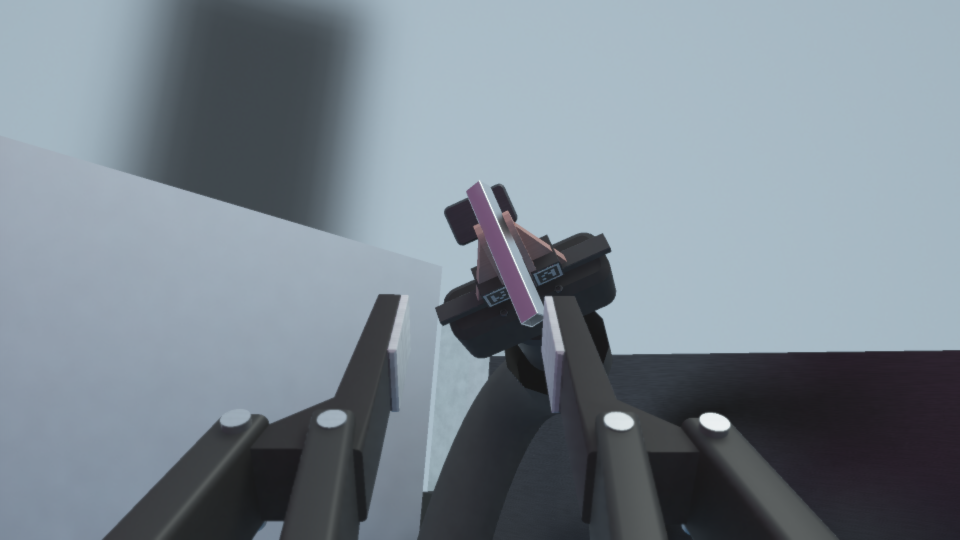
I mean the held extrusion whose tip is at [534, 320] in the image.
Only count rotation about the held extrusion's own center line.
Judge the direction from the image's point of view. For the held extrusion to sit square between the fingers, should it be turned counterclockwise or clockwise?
clockwise

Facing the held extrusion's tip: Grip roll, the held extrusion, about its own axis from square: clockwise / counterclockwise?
counterclockwise
